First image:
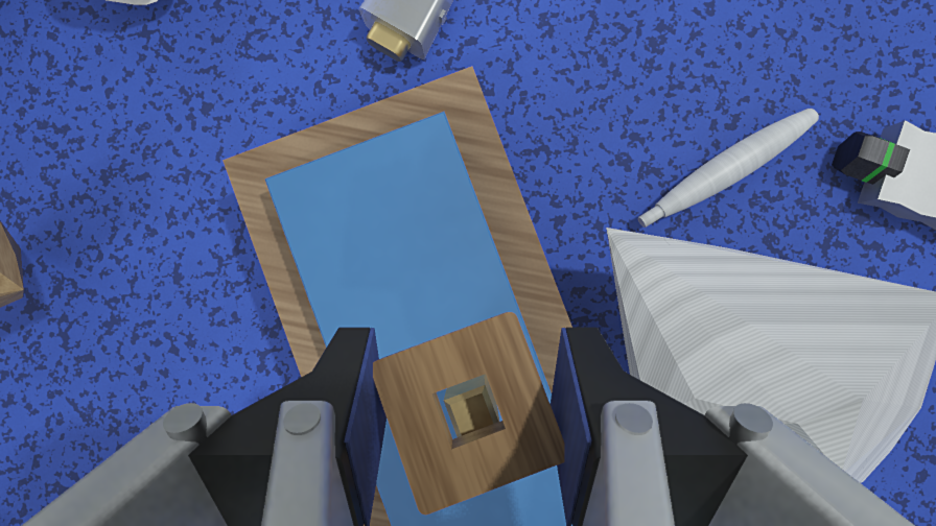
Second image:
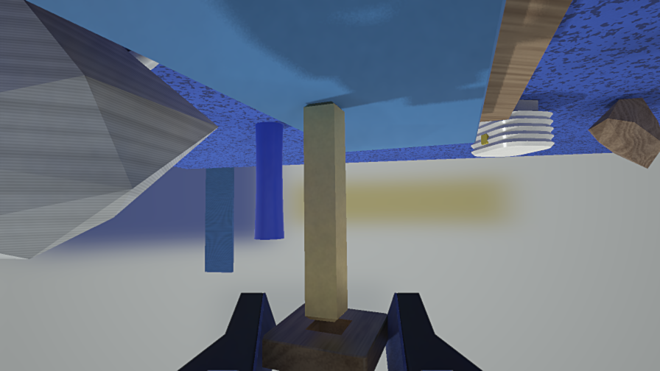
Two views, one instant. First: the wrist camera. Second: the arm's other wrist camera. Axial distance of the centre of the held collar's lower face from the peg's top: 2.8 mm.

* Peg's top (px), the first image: [472, 415]
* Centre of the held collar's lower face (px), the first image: [468, 404]
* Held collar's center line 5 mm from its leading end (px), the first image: [468, 409]
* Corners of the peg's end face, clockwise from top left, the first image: [450, 404], [482, 392], [494, 425], [462, 437]
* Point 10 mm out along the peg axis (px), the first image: [471, 432]
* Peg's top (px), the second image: [326, 316]
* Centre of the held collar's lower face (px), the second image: [329, 324]
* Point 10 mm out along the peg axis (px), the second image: [327, 359]
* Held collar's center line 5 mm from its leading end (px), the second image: [329, 344]
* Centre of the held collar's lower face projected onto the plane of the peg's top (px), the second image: [329, 313]
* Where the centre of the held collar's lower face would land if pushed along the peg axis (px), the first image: [468, 400]

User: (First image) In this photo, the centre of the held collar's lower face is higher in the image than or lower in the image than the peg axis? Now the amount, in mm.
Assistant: Higher, 2.6 mm

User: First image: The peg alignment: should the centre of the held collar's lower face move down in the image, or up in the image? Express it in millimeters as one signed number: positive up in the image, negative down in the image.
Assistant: -2.6

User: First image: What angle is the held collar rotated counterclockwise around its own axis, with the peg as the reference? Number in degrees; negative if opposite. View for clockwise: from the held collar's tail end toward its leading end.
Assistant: 0

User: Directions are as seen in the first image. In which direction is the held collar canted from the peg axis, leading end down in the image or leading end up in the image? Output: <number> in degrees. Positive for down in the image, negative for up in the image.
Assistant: 4

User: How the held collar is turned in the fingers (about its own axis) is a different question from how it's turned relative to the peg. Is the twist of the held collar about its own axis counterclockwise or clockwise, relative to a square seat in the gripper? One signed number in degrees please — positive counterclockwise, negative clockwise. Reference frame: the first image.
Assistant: 20

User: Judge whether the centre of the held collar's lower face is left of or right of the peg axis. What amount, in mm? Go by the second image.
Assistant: Right, 0.6 mm

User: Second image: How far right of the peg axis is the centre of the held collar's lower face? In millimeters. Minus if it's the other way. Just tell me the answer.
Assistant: 0.6
